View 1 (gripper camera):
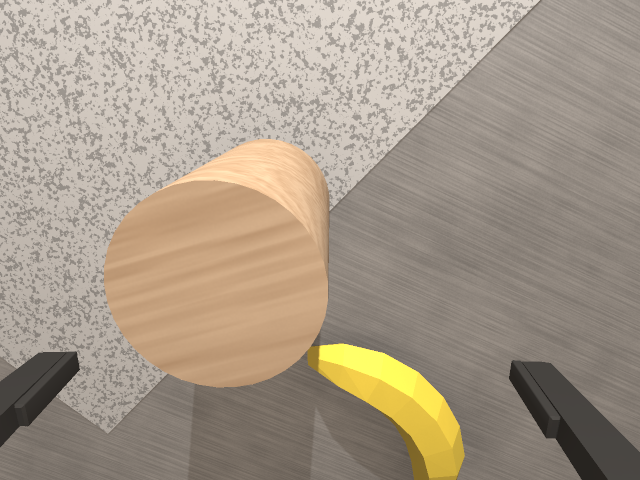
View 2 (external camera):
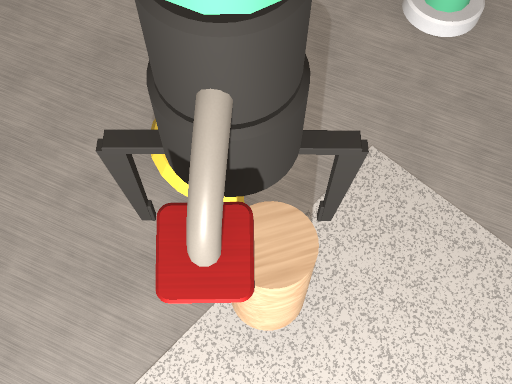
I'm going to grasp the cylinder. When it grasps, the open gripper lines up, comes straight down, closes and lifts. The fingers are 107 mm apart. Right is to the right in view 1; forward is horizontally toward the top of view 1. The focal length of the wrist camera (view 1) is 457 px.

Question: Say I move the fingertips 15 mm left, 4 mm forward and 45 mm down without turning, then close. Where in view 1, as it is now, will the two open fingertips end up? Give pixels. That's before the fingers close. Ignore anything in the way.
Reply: (101, 277) and (415, 283)

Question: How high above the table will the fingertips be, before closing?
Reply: 95 mm

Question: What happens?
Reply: It's held firmly, and lifts cleanly.

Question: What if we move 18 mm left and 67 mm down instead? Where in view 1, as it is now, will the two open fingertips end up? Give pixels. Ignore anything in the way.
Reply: (124, 264) and (398, 268)

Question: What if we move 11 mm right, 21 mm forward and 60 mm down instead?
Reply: (187, 216) and (485, 220)

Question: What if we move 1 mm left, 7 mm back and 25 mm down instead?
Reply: (121, 336) and (471, 343)
